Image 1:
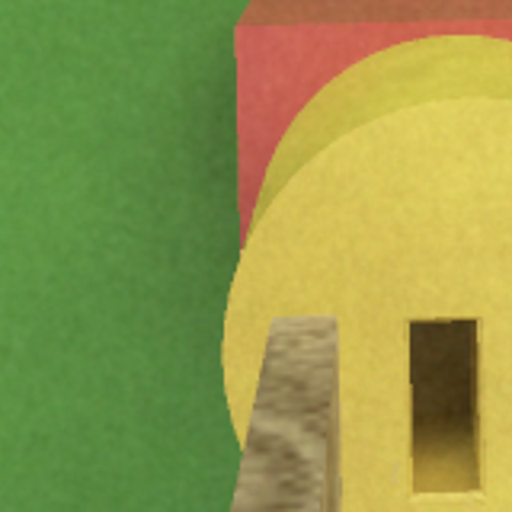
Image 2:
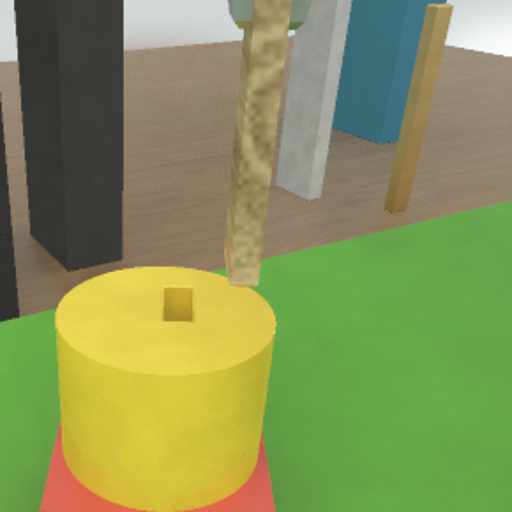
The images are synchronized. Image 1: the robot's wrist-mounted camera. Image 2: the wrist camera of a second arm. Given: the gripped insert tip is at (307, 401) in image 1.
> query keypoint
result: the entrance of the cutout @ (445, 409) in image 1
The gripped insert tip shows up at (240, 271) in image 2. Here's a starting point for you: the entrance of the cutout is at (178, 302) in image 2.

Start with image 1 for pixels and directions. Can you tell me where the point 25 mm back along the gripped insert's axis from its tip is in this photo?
(295, 496)
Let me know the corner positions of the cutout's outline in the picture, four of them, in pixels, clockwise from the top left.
(409, 323), (477, 321), (481, 494), (412, 496)
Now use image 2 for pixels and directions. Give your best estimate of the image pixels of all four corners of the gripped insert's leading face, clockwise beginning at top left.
(227, 256), (247, 257), (254, 287), (231, 286)
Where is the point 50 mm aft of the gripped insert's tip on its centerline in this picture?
(259, 86)
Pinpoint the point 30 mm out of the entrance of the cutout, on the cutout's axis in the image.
(183, 208)
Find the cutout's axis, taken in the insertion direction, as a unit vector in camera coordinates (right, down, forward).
[0.00, 0.85, 0.53]
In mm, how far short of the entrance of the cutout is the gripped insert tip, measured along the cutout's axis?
14.4 mm
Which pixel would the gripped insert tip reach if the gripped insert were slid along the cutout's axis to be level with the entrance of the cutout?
(235, 315)
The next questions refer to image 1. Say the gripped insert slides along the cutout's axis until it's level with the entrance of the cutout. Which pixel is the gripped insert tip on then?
(313, 357)
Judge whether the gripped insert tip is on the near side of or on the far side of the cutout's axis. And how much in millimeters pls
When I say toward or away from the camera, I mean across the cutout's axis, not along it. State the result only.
near side, 6.4 mm
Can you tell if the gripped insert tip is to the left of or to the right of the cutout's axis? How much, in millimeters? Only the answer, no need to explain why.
left, 17.0 mm
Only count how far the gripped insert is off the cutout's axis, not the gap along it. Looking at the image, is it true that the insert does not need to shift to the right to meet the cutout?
No
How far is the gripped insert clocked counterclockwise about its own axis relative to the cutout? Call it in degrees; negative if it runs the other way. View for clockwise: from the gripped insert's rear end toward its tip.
0
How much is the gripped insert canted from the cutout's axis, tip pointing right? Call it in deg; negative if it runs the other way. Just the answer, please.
0
